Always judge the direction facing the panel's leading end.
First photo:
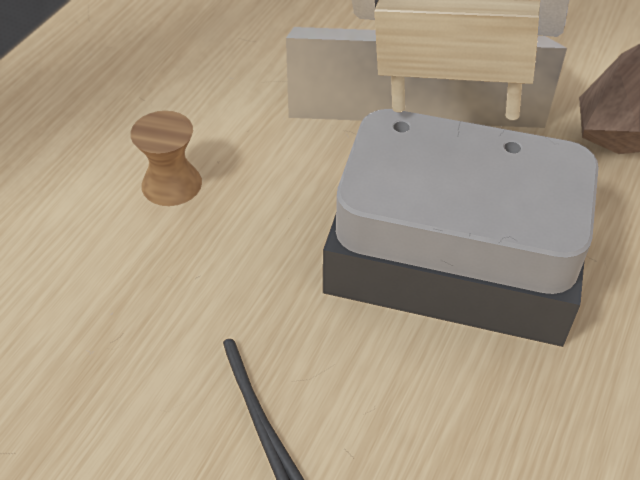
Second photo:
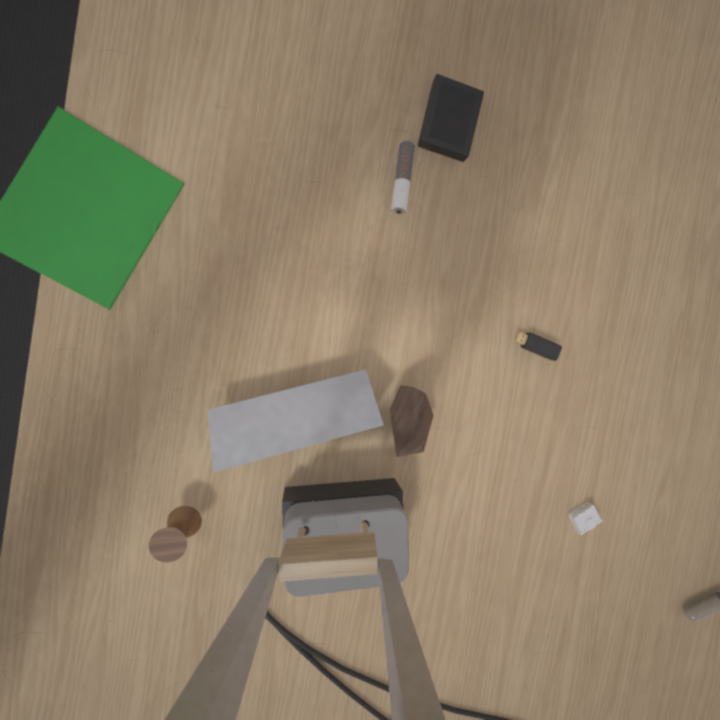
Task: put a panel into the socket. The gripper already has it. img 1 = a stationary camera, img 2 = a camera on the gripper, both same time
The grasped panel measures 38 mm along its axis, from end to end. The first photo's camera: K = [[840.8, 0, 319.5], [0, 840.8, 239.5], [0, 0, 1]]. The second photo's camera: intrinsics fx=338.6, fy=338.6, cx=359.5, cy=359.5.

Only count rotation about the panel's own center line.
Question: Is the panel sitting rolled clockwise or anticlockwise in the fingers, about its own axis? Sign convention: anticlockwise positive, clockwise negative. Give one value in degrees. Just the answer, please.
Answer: -5

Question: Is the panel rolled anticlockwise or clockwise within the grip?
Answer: Clockwise
